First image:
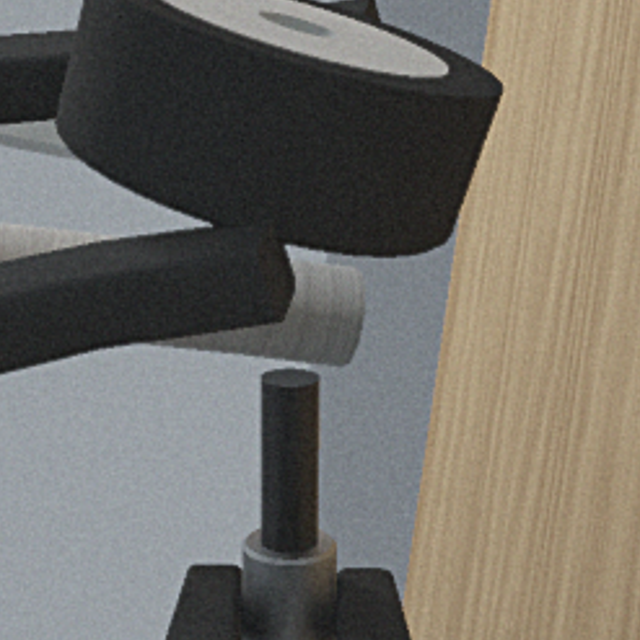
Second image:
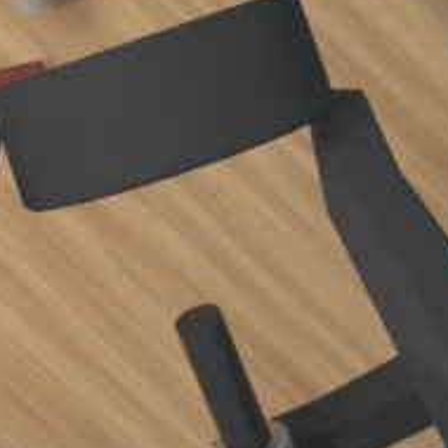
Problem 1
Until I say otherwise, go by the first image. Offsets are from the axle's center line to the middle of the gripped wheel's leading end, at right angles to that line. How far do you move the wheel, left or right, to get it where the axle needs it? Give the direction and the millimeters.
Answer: 4.7 mm right
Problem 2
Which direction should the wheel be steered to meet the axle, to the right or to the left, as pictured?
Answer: It should be steered to the right.
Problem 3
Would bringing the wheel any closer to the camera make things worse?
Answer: Yes
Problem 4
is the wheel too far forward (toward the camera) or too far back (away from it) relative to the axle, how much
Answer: too far forward, 6.6 mm
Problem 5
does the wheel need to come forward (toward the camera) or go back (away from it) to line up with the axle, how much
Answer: back, 6.6 mm
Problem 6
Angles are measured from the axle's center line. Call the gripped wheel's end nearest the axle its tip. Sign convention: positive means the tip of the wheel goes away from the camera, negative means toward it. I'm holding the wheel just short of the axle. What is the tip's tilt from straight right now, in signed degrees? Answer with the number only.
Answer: 5
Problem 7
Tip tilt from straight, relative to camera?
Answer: 5° away from the camera.
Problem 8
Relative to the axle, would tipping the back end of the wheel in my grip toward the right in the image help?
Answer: No
